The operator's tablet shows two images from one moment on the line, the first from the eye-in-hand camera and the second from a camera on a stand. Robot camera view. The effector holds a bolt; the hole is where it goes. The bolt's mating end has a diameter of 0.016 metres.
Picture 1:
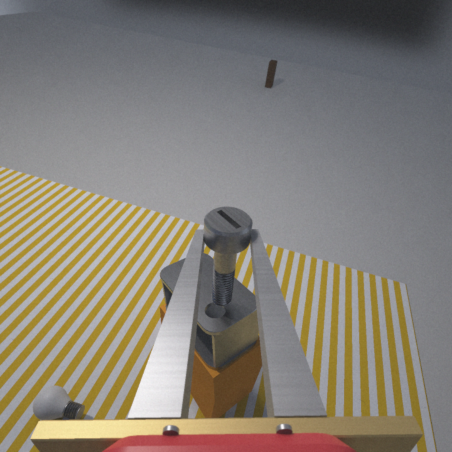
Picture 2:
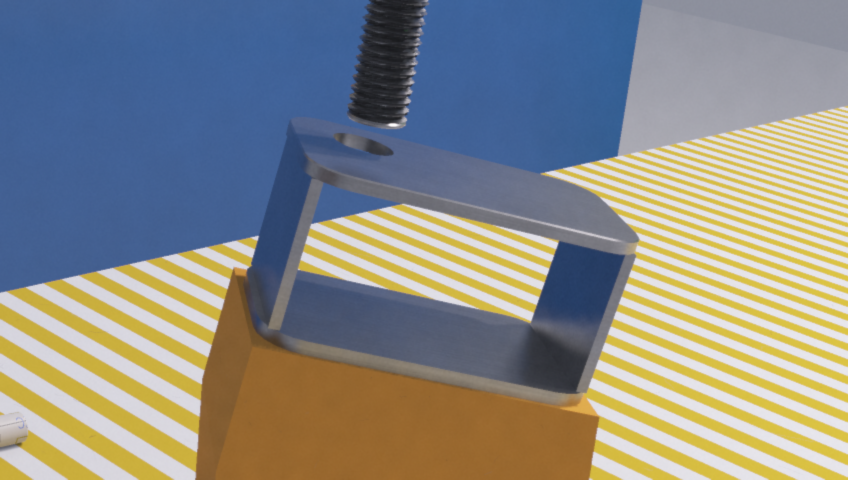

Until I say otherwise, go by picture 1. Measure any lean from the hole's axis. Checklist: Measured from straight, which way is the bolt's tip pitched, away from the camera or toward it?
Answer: The tip is pitched 5.3° away from the camera.
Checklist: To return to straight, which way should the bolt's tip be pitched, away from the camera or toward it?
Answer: The tip should be pitched 5.3° toward the camera.
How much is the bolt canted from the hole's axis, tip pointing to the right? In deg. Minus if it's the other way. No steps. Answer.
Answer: -4.1
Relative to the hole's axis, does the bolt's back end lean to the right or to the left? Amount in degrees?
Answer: right, 4.1°
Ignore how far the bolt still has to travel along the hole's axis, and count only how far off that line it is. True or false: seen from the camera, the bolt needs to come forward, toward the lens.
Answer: True
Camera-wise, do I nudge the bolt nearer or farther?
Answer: nearer
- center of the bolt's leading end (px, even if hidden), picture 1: (221, 298)
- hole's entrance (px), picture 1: (215, 310)
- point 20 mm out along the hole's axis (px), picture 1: (214, 291)
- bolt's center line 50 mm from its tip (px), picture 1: (225, 251)
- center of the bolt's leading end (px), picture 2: (375, 120)
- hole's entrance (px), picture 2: (363, 144)
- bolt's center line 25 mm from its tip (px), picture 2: (393, 24)
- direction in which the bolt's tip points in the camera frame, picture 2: [-0.18, 0.93, 0.31]
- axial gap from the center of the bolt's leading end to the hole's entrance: 0.0083 m
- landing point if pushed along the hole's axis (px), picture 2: (366, 150)
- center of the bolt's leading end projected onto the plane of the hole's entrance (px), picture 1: (221, 306)
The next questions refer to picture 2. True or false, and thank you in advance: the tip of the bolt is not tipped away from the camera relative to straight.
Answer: False
